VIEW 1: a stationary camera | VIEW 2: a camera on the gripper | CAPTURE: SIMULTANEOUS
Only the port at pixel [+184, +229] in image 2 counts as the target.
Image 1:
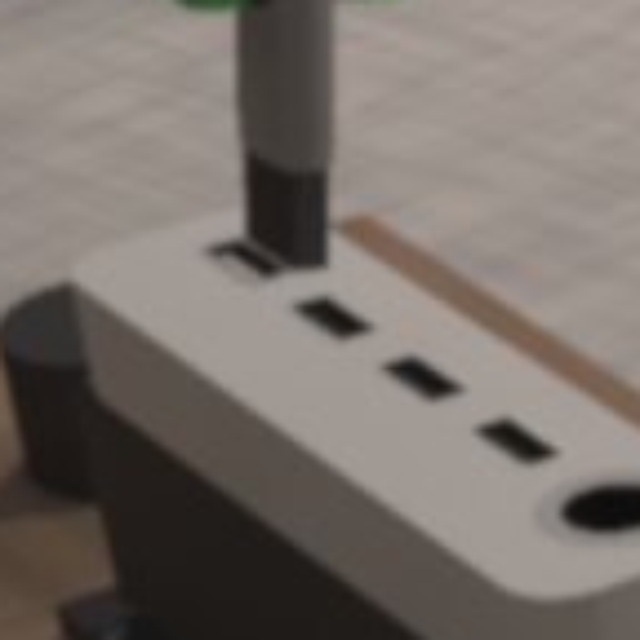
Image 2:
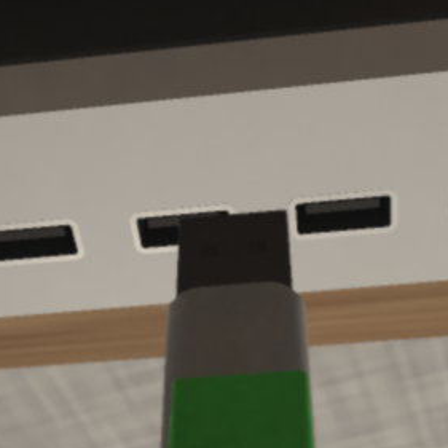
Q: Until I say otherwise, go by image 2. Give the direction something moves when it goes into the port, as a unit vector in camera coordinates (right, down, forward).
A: [0.02, -0.62, 0.78]
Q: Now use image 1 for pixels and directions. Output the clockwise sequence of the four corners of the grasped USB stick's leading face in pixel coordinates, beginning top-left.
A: (242, 239), (278, 234), (330, 269), (294, 273)
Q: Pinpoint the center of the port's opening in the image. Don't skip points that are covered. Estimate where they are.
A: (422, 378)
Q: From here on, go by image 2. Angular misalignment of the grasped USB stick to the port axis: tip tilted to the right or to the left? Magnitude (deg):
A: 1.4 degrees left
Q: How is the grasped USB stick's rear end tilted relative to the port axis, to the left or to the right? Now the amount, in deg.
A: 1.4 degrees right
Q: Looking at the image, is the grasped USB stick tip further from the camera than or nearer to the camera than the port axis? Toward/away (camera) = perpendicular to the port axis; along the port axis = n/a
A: Nearer
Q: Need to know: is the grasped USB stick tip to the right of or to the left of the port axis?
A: Right
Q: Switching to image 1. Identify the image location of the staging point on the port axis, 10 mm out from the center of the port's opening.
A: (408, 300)
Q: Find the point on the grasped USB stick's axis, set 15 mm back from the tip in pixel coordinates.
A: (285, 127)
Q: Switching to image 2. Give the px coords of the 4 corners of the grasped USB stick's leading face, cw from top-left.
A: (178, 216), (286, 207), (289, 236), (184, 245)
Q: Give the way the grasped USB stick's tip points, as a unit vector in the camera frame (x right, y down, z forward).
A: [0.00, -0.76, 0.65]
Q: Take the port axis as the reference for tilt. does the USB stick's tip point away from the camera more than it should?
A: no
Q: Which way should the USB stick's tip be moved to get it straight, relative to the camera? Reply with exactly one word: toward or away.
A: away
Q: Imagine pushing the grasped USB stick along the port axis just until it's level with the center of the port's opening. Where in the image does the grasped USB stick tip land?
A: (235, 156)
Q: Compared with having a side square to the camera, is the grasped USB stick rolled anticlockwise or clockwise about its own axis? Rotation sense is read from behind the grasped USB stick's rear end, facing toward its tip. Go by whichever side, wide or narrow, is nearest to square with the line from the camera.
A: Anticlockwise
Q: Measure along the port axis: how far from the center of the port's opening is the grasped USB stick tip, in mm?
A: 16.1 mm
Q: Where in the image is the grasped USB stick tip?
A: (234, 226)
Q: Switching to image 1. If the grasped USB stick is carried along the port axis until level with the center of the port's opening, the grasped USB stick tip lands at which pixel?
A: (310, 381)
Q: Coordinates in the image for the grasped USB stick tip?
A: (286, 254)
